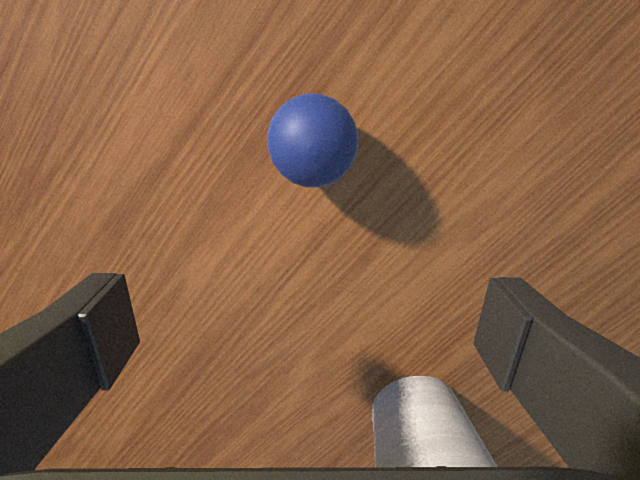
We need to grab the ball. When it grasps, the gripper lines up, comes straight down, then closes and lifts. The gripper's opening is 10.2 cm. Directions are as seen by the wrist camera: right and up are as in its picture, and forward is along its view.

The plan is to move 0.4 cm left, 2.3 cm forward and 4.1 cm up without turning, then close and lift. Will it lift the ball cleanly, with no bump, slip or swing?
Yes

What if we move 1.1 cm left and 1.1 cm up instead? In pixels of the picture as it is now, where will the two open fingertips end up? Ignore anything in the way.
[94, 269] and [442, 273]

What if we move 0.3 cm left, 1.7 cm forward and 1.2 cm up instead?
[150, 265] and [451, 268]

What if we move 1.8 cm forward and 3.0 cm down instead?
[161, 387] and [457, 387]
